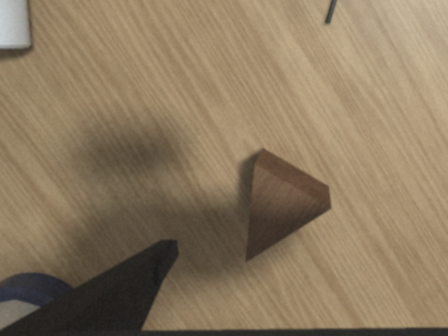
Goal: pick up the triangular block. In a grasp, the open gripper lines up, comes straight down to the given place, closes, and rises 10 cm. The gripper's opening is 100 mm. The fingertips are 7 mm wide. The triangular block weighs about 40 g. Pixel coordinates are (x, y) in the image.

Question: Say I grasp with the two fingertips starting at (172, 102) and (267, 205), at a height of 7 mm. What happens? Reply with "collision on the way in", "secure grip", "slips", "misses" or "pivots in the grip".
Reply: collision on the way in
